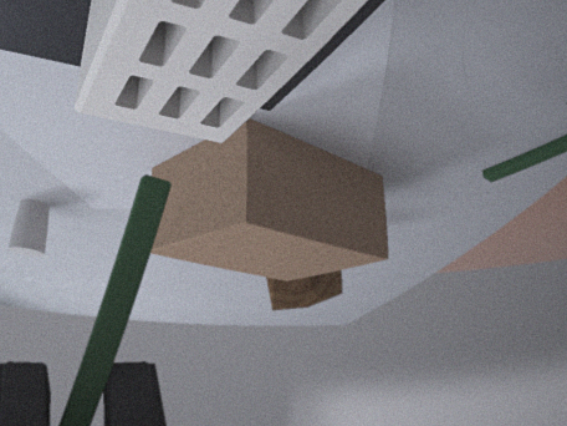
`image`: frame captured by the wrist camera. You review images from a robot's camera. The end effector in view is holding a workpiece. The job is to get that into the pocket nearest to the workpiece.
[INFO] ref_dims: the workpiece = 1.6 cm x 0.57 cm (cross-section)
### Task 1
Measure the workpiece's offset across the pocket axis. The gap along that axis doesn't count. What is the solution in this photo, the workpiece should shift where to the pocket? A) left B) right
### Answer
A
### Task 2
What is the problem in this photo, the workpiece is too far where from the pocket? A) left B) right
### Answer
B
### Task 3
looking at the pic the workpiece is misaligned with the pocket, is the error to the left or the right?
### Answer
to the right
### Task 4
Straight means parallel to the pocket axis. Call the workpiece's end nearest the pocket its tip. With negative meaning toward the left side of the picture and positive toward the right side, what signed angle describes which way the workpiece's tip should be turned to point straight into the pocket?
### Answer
-12°
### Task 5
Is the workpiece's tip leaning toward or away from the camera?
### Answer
It's leaning toward the camera.
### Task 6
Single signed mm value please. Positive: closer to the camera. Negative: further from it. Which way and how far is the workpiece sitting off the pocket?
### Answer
-4
